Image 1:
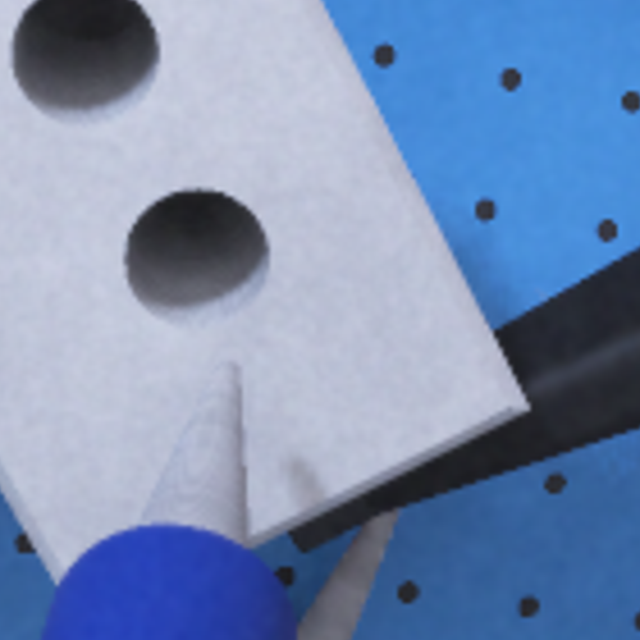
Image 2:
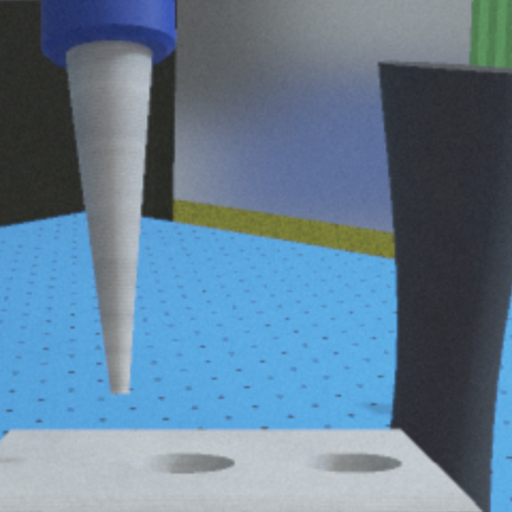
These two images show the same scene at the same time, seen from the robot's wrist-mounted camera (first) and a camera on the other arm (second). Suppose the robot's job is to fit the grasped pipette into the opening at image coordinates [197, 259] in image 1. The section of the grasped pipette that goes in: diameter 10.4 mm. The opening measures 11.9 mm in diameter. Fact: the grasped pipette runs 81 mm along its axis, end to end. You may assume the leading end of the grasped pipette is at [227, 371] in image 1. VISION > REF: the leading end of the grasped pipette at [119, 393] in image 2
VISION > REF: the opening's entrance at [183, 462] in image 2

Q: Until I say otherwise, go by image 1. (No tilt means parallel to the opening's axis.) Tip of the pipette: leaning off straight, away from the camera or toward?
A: Toward
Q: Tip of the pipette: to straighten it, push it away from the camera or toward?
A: Away
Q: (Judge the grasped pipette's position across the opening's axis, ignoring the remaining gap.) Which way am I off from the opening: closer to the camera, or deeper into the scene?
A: Deeper into the scene.
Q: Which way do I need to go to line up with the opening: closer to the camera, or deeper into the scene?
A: Closer to the camera.
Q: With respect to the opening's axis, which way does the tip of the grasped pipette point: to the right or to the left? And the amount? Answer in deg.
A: Right, 8°
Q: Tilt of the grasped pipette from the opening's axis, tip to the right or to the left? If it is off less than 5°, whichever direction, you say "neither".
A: Right
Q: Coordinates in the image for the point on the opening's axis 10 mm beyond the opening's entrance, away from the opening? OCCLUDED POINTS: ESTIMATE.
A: [201, 293]
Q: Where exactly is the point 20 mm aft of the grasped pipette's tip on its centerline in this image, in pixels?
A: [203, 485]
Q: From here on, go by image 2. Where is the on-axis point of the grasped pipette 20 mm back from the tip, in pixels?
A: [113, 221]
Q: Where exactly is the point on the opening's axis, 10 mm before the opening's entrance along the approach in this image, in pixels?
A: [183, 375]
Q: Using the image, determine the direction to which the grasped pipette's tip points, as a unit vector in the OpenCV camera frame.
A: [0.04, 1.00, -0.04]
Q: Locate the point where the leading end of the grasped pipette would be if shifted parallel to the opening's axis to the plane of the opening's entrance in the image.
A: [120, 460]
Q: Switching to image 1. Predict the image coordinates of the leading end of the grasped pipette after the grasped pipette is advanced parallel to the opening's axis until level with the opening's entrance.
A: [223, 342]
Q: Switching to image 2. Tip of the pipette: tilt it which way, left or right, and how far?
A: 2° to the left
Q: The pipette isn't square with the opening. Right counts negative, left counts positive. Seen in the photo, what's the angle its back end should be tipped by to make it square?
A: -2°
